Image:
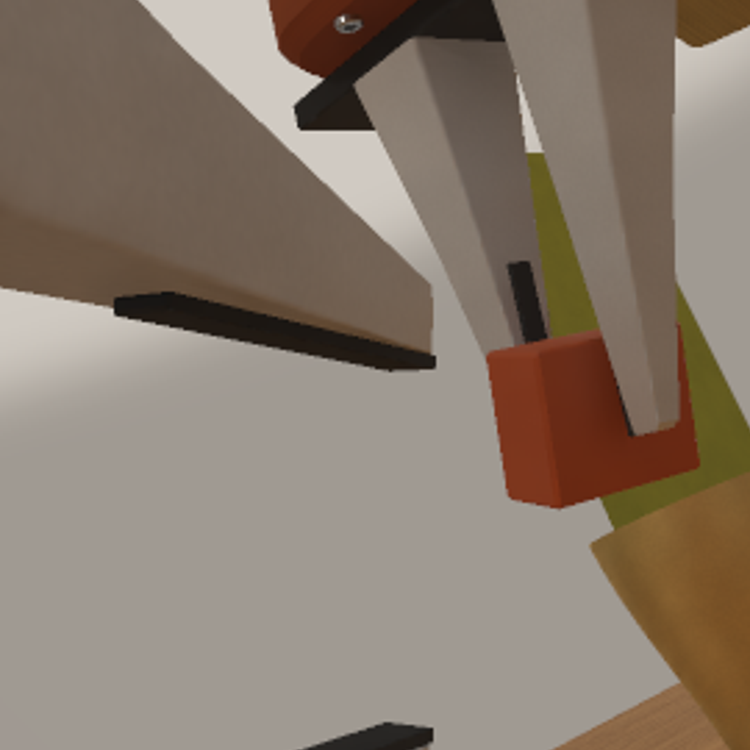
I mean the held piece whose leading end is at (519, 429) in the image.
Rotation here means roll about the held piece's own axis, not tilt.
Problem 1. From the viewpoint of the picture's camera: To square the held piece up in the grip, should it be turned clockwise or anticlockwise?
anticlockwise

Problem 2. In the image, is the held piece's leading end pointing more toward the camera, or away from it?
toward
